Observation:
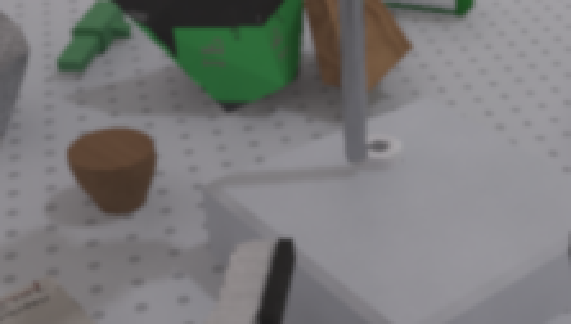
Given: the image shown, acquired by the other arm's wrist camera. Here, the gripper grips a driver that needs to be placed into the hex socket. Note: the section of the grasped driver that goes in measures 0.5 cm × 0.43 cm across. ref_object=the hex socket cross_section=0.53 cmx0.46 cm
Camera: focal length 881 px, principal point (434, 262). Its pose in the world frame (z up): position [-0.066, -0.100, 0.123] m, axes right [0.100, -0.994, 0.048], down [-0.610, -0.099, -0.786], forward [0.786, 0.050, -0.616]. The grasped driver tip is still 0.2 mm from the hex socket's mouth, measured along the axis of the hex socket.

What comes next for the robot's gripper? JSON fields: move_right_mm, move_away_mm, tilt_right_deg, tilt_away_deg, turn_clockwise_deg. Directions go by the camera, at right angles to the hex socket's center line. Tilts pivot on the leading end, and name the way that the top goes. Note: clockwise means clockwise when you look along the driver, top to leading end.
{"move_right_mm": 4.8, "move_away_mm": 5.5, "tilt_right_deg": 1, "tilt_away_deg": 1, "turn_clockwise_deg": 8}

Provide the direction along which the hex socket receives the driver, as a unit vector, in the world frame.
[0.00, 0.00, -1.00]

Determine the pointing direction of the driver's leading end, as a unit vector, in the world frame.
[0.02, -0.02, -1.00]

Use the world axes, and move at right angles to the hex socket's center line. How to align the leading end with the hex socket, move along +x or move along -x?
+x

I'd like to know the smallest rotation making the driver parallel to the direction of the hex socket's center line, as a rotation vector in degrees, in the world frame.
[1, 1, 0]

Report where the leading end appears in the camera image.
(356, 157)

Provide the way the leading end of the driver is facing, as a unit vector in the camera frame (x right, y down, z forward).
[-0.03, 0.78, 0.63]

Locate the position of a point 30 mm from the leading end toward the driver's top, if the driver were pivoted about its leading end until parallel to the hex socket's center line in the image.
(355, 25)

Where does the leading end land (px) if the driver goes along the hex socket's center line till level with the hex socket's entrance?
(356, 158)
